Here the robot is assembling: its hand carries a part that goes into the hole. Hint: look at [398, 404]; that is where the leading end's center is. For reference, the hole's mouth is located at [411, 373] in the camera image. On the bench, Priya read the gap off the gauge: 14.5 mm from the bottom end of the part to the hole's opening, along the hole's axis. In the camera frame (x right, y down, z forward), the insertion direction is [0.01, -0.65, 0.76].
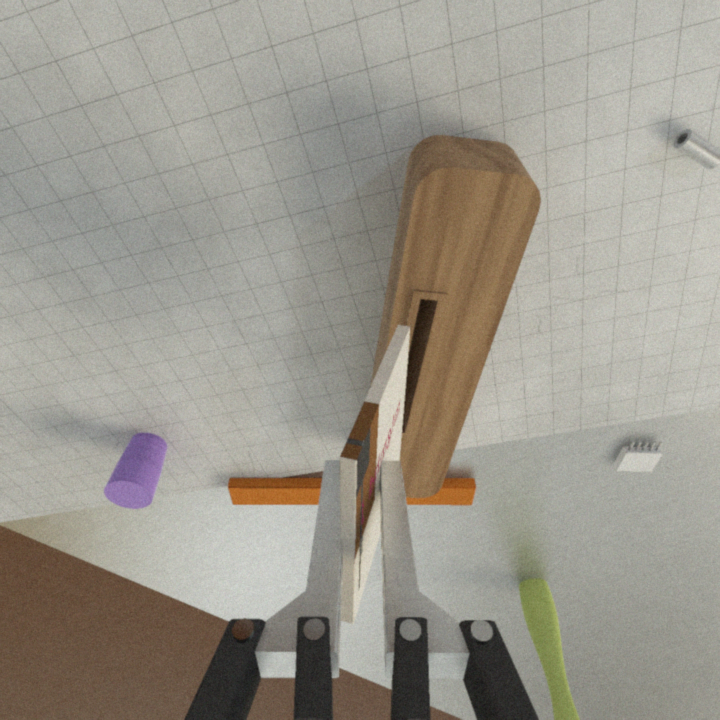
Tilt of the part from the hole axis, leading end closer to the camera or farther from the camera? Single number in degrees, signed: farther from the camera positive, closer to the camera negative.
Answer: +10
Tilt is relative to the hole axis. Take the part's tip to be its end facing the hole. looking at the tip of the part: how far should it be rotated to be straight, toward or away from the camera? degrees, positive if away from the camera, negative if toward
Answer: -10°
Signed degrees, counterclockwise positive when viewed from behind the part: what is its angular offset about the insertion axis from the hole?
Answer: +6
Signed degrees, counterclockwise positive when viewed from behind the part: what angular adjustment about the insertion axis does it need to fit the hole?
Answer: -6
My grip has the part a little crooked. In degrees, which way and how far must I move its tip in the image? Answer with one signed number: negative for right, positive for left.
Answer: 14°
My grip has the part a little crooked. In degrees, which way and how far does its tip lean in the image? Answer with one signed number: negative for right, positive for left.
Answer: -14°
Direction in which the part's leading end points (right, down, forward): [0.27, -0.52, 0.81]
